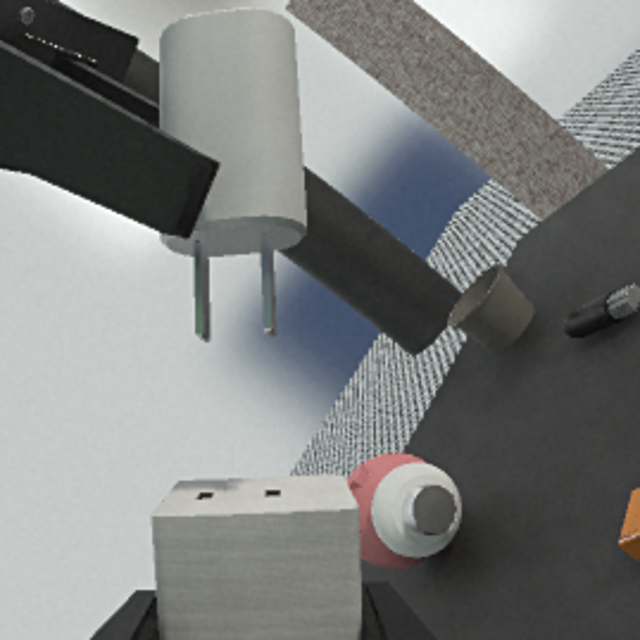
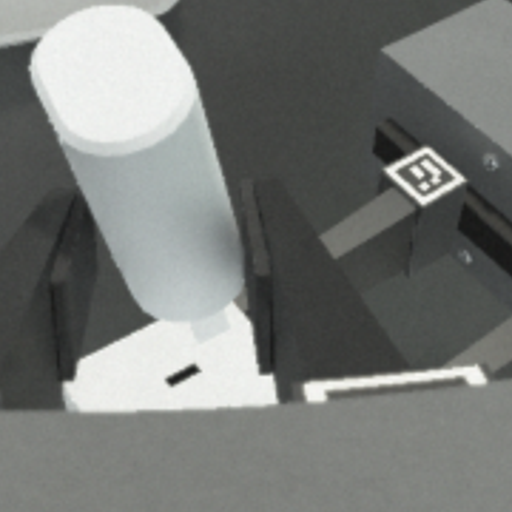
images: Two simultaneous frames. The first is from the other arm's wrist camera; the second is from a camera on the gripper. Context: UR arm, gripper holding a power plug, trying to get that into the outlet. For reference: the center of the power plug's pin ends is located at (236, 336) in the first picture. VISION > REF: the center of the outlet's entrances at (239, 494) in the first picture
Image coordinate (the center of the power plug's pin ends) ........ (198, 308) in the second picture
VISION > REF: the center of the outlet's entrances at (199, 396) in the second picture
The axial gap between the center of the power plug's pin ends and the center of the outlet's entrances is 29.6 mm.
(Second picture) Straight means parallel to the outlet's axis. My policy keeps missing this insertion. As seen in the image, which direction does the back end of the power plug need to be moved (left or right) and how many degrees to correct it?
Right, 9 degrees
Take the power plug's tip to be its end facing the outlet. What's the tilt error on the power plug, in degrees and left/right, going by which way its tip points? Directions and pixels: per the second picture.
9° right
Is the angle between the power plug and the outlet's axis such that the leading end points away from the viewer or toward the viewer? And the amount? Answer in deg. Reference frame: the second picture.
away, 5°
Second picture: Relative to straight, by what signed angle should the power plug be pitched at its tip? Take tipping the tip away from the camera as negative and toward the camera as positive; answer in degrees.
+5°
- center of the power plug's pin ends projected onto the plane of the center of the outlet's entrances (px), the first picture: (244, 495)
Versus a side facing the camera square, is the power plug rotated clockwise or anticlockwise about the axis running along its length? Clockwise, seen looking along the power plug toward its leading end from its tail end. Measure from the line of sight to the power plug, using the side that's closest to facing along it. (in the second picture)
anticlockwise
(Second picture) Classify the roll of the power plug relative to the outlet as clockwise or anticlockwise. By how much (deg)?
clockwise, 8°
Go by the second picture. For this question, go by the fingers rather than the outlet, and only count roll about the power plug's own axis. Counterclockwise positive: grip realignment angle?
-23°
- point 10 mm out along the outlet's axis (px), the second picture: (198, 371)
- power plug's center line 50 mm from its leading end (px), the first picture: (228, 95)
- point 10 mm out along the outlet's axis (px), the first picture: (236, 441)
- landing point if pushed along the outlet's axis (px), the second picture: (203, 390)
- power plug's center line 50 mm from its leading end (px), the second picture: (133, 140)
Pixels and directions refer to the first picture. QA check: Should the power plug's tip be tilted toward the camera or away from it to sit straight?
The tip should be tilted 11° away from the camera.
